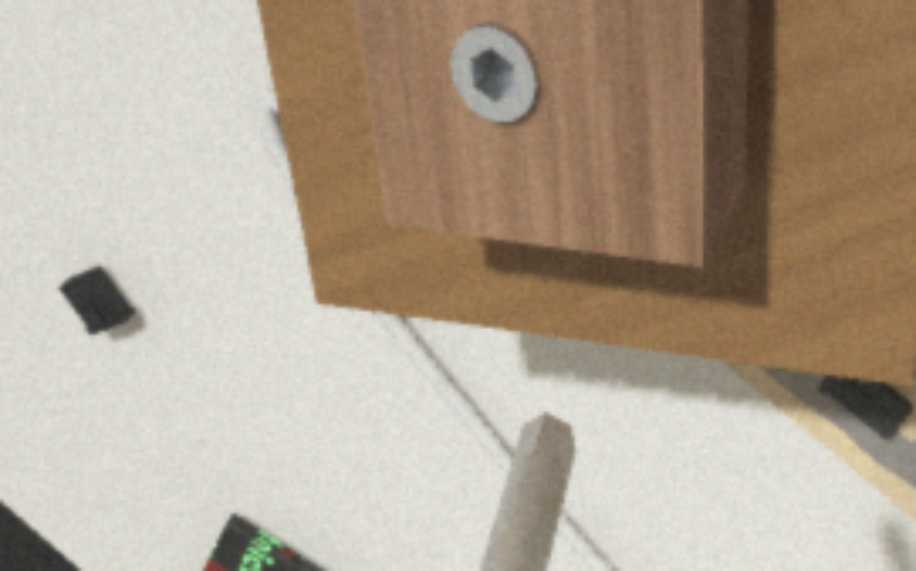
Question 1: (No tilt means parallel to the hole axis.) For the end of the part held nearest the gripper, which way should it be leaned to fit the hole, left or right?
left

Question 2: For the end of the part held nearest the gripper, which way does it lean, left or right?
right

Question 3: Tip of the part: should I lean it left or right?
Right.

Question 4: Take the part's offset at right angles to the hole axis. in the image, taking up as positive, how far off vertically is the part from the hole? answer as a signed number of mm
-20 mm

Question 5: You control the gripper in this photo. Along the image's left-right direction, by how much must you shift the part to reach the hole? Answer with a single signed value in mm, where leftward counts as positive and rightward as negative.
+27 mm

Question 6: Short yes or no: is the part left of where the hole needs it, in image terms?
No
